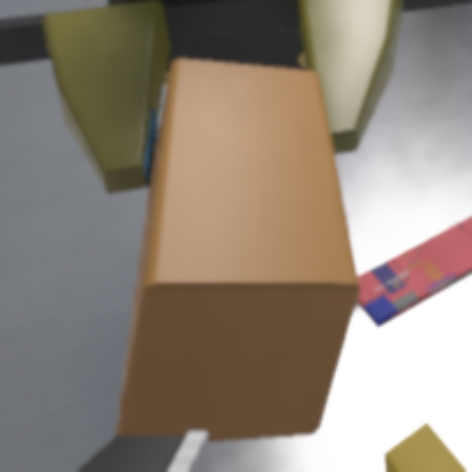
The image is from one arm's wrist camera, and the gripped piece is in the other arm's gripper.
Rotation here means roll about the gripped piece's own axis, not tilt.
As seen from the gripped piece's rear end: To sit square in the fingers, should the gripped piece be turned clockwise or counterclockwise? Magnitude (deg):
clockwise, 16°
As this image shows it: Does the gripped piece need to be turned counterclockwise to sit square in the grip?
yes
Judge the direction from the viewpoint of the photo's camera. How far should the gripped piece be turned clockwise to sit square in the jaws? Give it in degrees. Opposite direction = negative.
-16
